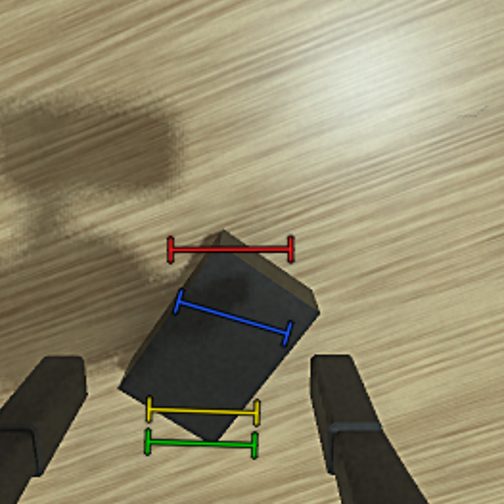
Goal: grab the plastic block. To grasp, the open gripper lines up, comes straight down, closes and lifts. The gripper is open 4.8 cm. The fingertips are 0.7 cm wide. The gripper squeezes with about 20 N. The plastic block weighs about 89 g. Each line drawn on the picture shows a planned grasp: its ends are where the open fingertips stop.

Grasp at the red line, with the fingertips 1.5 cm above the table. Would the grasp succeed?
No.
